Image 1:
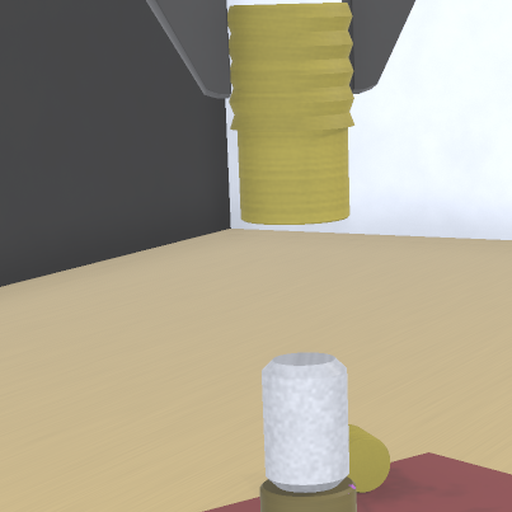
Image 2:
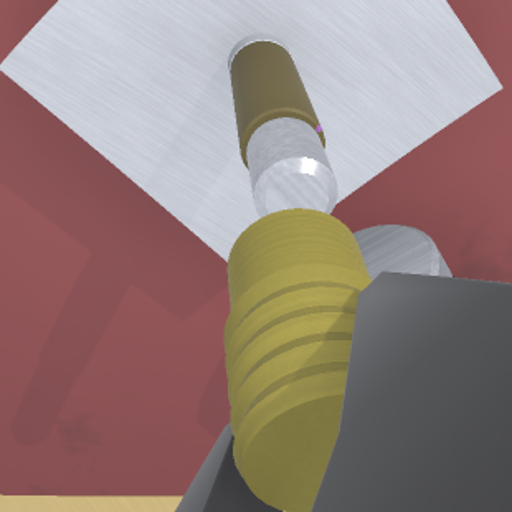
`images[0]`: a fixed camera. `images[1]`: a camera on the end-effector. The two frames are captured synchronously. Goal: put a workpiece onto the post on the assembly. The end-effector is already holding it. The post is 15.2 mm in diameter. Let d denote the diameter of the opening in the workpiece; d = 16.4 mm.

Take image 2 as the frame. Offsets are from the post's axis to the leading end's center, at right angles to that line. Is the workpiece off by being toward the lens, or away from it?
Toward the lens, 3.6 mm.
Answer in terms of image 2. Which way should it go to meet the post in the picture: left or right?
Right
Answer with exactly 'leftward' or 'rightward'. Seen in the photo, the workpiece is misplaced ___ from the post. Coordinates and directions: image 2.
leftward
